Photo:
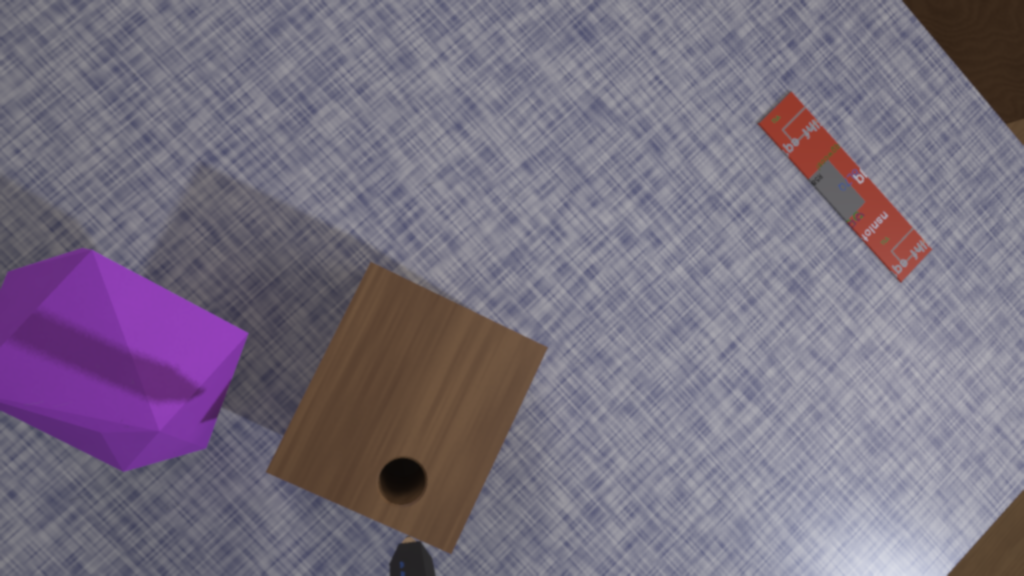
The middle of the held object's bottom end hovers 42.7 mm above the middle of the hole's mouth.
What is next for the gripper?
Swing the held object's tail end 2 degrees left, pivoting on its leading end. Move the held object 1.8 mm left and 2.6 mm up in the image. Then guide it straight in.
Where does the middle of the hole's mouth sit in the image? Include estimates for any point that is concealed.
(401, 481)
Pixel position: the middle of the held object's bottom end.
(408, 537)
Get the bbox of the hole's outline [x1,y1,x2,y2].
[378, 458, 425, 505]
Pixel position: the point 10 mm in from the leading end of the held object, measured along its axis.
(409, 552)
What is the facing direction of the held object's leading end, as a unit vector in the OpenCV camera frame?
[-0.18, 0.04, 0.98]
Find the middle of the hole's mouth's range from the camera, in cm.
21.2 cm
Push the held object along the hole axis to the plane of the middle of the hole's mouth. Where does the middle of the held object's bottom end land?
(408, 491)
